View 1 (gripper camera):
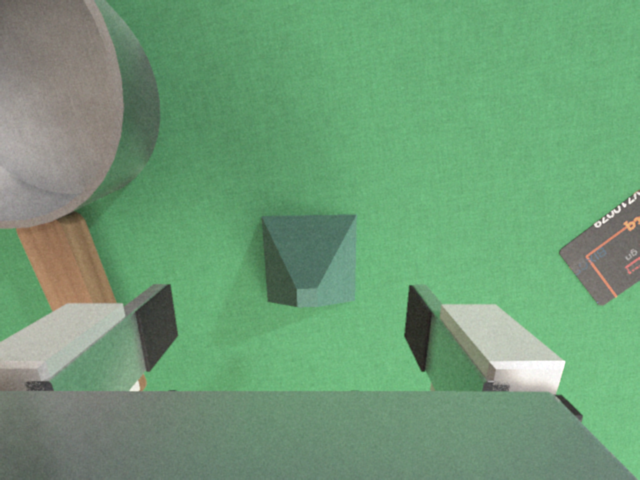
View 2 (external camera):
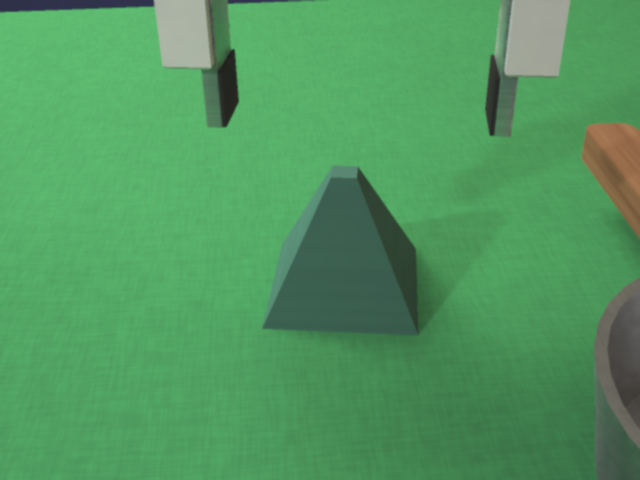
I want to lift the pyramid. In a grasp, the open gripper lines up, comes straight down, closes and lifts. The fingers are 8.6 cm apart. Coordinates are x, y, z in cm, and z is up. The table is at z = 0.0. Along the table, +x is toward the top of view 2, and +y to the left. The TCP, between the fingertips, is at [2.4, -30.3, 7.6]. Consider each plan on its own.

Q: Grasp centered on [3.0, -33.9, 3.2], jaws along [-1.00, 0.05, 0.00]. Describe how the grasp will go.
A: The fingers miss it, and close on air.

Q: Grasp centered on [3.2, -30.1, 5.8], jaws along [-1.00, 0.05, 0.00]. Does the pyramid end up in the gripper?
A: No.

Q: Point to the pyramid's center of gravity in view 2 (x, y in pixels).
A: [344, 254]
